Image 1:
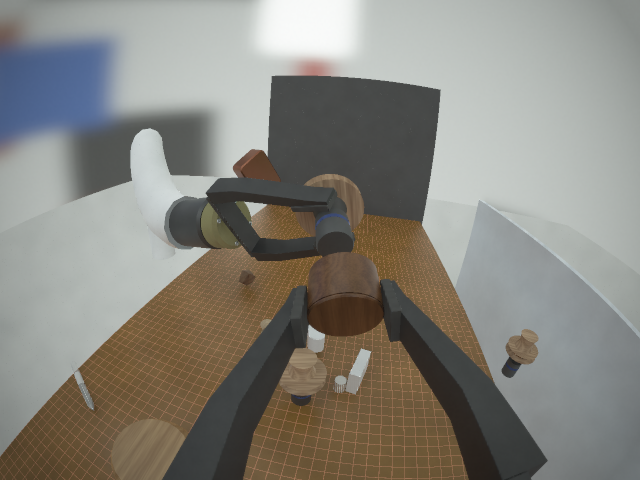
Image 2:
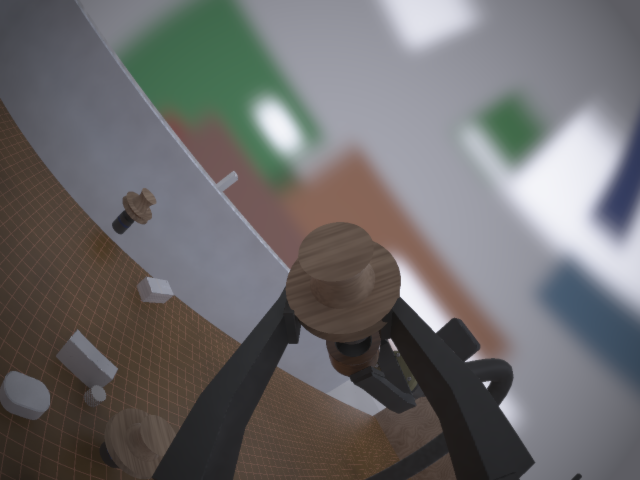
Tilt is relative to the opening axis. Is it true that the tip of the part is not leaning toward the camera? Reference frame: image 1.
No

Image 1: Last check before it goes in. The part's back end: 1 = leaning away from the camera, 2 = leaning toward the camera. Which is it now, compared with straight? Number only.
1

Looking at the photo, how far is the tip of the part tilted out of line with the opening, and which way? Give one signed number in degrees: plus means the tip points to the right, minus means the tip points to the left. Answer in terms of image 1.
3°

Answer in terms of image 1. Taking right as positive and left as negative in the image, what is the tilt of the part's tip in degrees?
3°

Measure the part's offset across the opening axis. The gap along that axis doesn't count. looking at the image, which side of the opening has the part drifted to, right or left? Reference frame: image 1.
left

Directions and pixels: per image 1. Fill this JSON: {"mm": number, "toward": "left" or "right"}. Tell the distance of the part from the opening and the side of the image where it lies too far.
{"mm": 3.5, "toward": "left"}

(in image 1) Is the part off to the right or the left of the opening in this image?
The left
